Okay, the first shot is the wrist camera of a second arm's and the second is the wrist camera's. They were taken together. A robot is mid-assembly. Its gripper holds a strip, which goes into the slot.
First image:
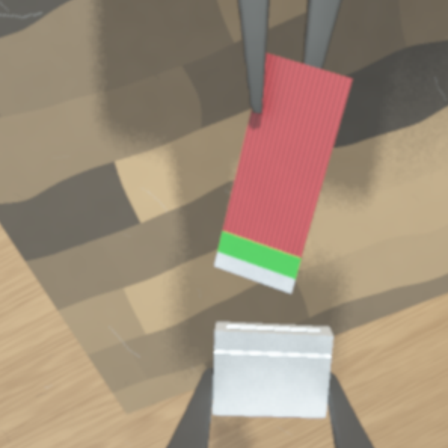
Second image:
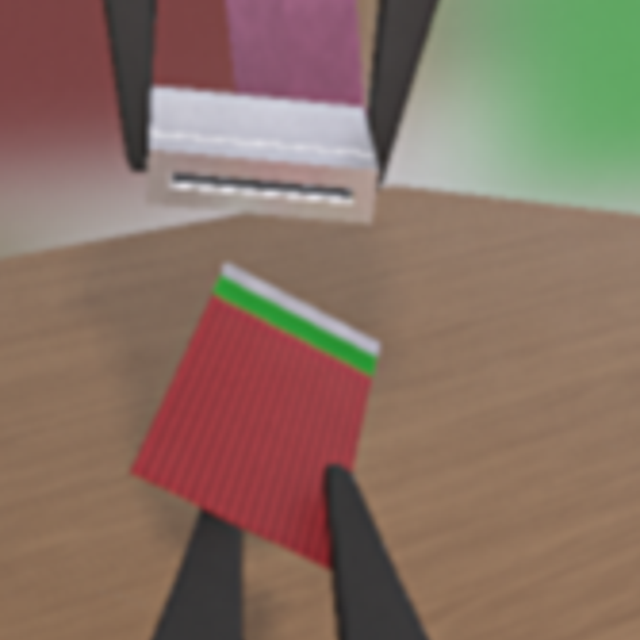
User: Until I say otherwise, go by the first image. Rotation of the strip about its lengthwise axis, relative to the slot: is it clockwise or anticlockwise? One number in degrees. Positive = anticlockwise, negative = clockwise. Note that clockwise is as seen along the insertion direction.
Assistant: -21

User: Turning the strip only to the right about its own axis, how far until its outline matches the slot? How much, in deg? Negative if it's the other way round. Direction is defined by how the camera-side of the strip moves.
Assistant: 21

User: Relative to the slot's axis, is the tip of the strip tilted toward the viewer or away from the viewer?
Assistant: away

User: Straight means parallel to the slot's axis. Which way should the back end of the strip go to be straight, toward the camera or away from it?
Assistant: Away from the camera, by 2°.

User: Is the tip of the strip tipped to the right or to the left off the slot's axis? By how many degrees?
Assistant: left, 11°

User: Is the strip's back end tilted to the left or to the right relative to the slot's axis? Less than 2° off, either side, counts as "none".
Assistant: right

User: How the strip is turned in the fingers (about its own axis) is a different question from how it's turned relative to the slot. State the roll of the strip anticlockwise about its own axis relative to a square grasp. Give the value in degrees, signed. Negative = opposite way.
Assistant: -24

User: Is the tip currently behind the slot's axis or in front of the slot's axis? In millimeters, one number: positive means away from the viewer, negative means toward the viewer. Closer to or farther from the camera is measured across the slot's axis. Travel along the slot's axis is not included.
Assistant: 11.6

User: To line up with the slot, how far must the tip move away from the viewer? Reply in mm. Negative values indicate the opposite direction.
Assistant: -11.6
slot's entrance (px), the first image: (274, 328)
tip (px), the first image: (252, 279)
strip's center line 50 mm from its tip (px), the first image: (302, 87)
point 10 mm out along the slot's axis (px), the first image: (276, 291)
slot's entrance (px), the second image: (263, 187)
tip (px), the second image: (303, 304)
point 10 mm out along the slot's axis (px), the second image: (266, 218)
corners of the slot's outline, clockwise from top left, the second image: (172, 174), (352, 190), (351, 200), (171, 184)
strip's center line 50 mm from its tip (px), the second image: (240, 496)
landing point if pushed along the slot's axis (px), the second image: (298, 271)
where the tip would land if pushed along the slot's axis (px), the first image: (251, 314)

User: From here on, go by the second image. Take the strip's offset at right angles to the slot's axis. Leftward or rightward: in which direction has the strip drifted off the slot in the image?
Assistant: Rightward

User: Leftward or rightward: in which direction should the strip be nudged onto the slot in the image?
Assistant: Leftward
